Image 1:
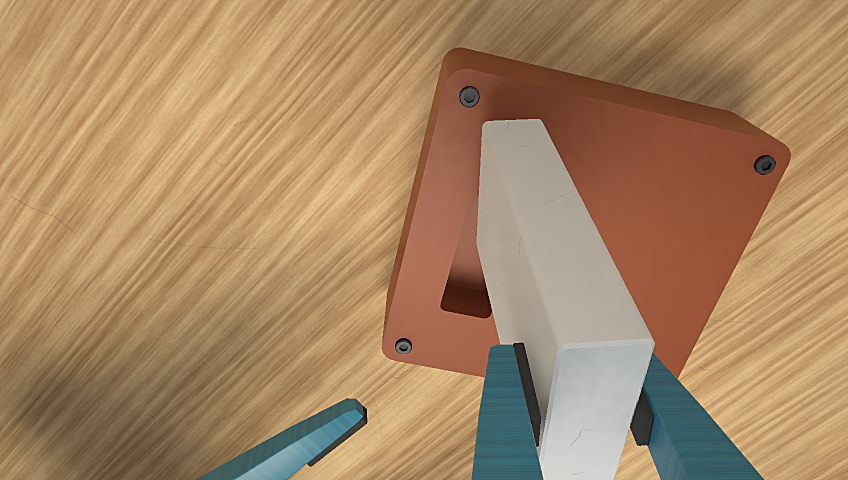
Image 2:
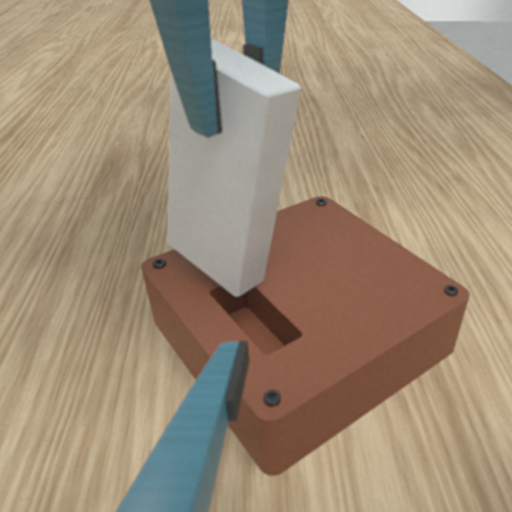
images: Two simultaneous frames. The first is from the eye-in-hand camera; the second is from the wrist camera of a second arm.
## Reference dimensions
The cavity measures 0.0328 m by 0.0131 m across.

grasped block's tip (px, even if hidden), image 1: (507, 186)
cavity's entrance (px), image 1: (481, 258)
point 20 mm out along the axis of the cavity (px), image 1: (488, 303)
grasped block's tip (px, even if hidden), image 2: (214, 261)
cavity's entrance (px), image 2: (253, 312)
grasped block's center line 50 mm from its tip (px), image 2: (230, 112)
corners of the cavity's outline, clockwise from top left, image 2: (207, 291), (244, 275), (305, 335), (265, 356)
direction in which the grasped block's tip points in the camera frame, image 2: [-0.22, 0.75, 0.63]
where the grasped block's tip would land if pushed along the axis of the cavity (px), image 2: (216, 275)
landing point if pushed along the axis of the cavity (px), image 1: (504, 176)
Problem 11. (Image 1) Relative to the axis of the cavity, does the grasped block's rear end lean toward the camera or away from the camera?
away
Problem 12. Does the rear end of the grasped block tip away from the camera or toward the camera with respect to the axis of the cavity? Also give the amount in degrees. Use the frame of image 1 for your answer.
away, 11 degrees
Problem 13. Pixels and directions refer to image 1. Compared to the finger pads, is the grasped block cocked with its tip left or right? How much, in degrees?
left, 4 degrees
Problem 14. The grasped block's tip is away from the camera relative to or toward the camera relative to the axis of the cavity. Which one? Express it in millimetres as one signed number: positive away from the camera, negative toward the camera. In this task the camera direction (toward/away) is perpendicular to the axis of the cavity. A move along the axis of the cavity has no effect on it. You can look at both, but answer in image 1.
-19
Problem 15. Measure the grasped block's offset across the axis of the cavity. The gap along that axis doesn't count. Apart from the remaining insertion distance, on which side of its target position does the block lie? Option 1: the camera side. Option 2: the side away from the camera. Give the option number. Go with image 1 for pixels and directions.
1
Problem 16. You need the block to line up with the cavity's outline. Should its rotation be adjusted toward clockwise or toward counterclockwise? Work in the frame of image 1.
It should be adjusted toward clockwise.
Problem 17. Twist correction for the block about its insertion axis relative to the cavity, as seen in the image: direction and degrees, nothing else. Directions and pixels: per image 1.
clockwise 14°
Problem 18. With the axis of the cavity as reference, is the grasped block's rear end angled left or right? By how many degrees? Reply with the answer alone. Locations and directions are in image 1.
right, 2 degrees
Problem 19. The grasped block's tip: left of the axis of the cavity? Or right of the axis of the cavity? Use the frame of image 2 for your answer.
left
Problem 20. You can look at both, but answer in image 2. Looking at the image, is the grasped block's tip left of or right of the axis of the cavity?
left
